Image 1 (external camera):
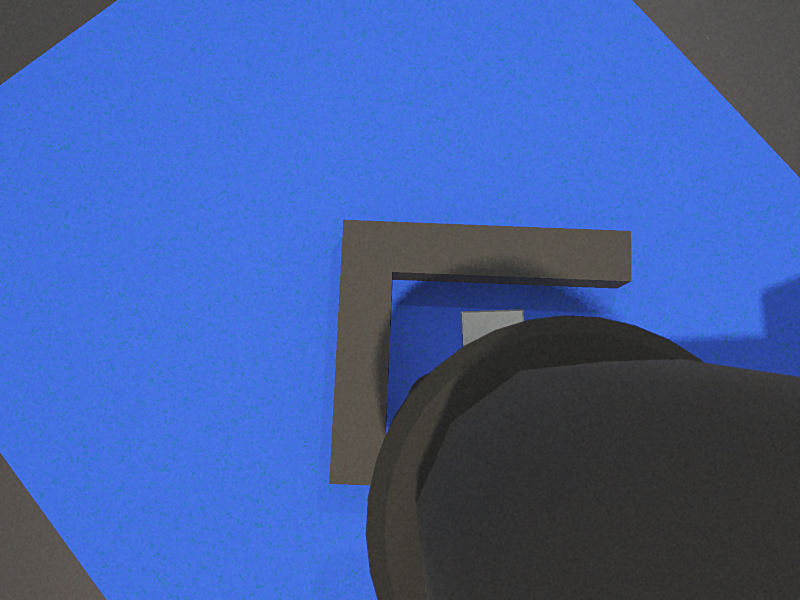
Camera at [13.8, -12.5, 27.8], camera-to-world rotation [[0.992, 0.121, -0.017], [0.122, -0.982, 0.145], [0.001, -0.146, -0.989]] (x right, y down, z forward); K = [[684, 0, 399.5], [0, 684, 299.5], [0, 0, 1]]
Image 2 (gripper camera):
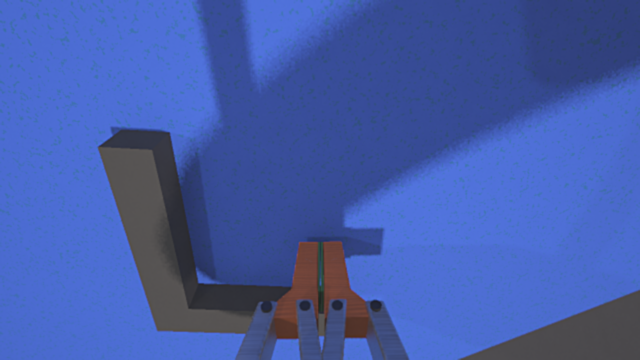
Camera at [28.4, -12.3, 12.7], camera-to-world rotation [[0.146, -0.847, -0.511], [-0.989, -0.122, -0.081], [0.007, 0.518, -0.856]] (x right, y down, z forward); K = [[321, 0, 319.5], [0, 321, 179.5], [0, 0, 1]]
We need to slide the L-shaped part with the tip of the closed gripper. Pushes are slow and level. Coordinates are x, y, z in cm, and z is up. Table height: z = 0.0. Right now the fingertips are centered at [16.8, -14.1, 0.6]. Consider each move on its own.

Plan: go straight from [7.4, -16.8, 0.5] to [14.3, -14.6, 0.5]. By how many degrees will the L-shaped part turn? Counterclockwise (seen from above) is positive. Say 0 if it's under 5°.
22

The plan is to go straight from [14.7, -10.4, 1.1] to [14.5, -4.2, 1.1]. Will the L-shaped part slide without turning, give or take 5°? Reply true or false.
true

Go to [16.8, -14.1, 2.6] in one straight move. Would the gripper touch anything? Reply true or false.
false

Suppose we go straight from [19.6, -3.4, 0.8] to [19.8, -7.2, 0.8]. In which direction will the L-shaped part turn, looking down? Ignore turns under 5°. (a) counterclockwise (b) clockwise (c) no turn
b

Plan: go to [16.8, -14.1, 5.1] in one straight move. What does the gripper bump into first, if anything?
Nothing

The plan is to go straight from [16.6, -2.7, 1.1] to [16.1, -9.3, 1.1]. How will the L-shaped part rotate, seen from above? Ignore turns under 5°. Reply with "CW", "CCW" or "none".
CW

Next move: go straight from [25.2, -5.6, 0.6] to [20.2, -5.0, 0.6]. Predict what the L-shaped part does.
It slides, and turns counterclockwise by about 10° (seen from above).

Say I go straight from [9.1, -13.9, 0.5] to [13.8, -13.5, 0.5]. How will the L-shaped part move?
It slides, and turns counterclockwise by about 20° (seen from above).

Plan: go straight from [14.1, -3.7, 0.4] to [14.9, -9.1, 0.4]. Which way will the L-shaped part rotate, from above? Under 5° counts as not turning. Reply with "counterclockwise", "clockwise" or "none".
none

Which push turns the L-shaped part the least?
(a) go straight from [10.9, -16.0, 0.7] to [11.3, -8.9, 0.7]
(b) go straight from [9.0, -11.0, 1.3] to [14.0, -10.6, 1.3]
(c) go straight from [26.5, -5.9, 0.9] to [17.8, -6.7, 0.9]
(a)

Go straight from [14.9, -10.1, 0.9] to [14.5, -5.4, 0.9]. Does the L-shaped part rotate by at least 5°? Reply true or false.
false

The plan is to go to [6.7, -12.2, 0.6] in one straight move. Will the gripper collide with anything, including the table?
Yes.

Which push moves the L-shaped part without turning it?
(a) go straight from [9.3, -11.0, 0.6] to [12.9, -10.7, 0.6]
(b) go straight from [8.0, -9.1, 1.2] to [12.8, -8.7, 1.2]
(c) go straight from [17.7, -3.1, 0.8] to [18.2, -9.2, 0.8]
(b)

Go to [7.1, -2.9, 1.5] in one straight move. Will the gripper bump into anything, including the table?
Yes

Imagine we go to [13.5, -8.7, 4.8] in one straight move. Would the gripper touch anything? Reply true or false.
false

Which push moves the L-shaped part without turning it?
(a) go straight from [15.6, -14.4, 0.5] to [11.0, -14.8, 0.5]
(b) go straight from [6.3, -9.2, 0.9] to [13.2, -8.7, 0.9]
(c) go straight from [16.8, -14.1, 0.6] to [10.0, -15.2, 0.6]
(b)
